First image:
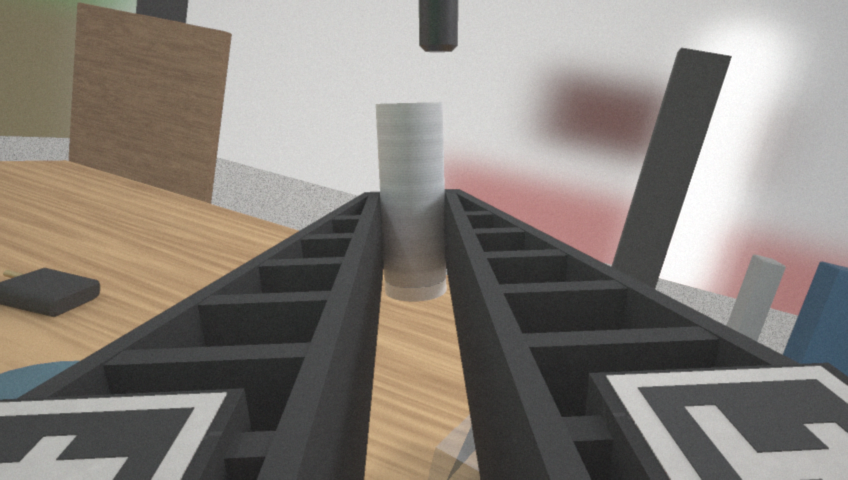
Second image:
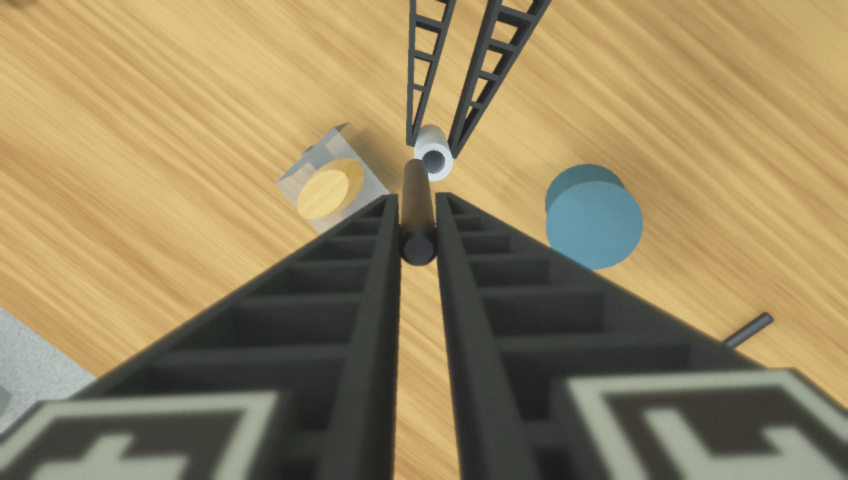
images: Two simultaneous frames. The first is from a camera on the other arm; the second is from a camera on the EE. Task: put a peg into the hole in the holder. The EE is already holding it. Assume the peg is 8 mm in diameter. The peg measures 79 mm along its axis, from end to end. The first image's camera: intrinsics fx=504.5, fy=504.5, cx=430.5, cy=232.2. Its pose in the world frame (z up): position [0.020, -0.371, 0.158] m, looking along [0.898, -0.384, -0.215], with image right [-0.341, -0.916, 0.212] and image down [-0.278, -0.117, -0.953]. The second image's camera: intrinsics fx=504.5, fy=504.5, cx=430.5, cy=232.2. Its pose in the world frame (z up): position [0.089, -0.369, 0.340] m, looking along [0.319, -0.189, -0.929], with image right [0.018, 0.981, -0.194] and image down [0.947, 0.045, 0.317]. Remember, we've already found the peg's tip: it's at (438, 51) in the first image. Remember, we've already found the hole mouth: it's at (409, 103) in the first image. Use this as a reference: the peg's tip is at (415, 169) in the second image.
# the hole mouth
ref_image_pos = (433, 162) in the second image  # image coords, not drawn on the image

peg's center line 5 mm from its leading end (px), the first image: (438, 25)
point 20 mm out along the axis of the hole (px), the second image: (436, 177)
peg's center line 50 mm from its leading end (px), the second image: (417, 209)
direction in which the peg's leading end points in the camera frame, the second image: [-0.04, -0.32, 0.95]
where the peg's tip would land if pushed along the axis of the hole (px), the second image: (415, 162)
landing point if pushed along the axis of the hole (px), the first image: (439, 102)
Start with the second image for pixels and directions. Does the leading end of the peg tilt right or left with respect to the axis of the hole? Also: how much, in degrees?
0°
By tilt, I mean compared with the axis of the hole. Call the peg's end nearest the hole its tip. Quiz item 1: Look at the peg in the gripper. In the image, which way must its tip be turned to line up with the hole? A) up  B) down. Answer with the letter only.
A
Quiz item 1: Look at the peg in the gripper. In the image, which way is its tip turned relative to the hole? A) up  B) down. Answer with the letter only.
B
